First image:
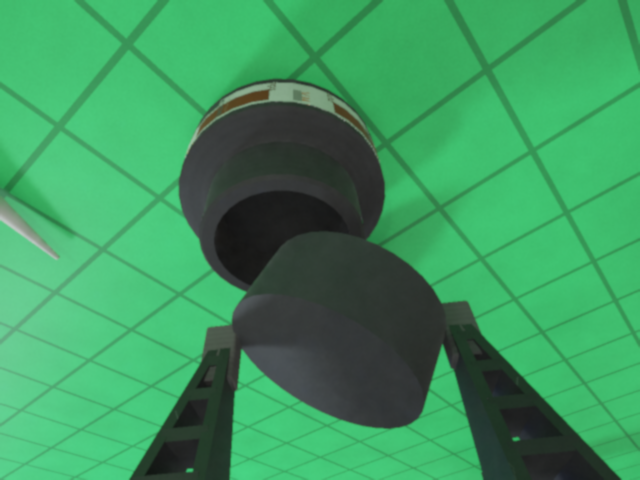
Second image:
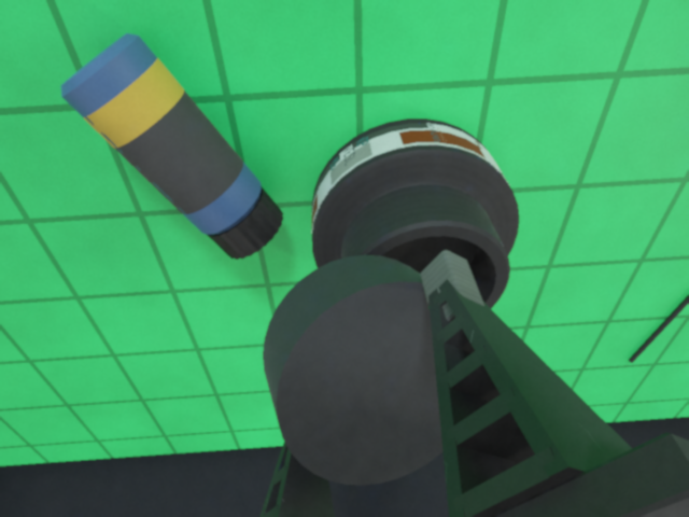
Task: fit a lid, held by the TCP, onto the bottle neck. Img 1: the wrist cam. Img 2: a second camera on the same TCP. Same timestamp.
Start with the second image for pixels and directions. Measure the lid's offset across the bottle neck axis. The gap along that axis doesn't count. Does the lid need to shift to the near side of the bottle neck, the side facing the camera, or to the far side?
near
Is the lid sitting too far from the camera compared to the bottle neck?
Yes
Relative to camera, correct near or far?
Near
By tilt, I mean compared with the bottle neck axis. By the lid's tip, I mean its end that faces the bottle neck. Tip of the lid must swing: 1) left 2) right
2
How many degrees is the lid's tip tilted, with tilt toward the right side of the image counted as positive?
-19°
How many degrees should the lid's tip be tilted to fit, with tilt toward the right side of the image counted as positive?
19°
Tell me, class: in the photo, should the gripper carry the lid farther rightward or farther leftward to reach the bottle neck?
It should carry it farther rightward.
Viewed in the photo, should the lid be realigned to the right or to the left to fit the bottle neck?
Right
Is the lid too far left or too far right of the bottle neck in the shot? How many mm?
Left, 24 mm
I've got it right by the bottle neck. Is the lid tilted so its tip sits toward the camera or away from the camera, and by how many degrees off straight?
Tip away from the camera, 22°
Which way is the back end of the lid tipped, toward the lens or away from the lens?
Toward the lens
